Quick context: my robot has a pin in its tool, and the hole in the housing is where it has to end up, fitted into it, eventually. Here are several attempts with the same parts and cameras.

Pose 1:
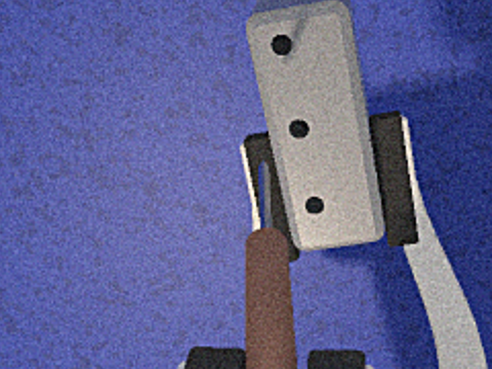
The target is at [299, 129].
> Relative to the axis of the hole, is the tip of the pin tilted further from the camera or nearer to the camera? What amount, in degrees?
2.3 deg nearer
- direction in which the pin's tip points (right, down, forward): [-0.09, -0.53, 0.84]

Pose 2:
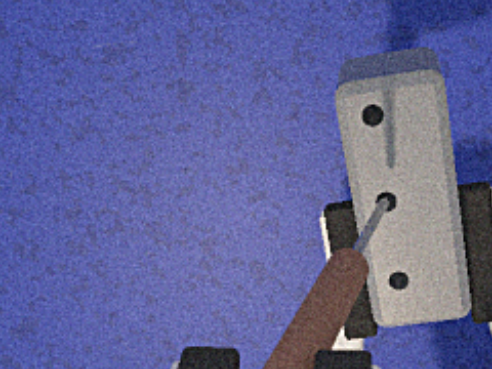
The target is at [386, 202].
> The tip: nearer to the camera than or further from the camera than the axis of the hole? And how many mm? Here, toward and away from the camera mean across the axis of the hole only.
3.6 mm nearer
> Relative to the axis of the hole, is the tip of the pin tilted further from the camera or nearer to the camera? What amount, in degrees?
1.0 deg further
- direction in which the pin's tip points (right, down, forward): [0.24, -0.42, 0.87]

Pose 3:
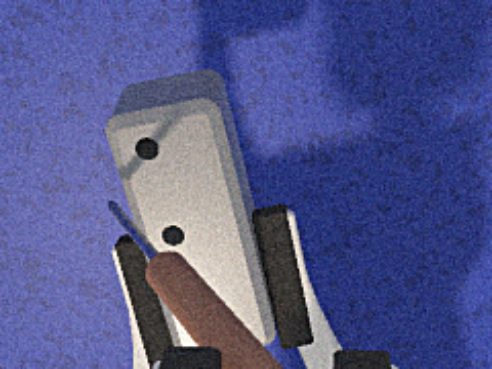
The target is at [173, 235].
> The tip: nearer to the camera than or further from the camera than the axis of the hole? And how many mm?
4.9 mm nearer
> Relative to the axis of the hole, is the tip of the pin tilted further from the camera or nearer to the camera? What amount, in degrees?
9.0 deg further
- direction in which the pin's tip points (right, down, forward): [-0.50, -0.41, 0.76]

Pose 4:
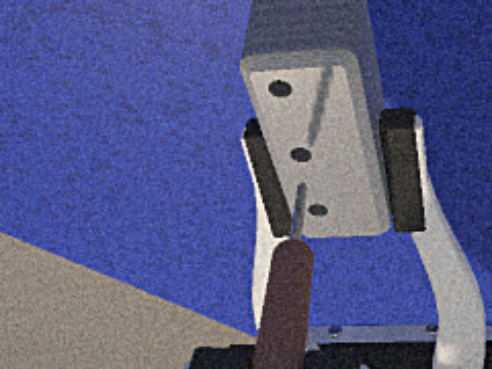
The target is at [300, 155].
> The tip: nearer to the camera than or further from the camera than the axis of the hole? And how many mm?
1.4 mm further
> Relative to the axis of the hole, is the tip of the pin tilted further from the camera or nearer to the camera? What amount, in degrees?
28.7 deg further
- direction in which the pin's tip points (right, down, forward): [0.01, -0.47, 0.88]
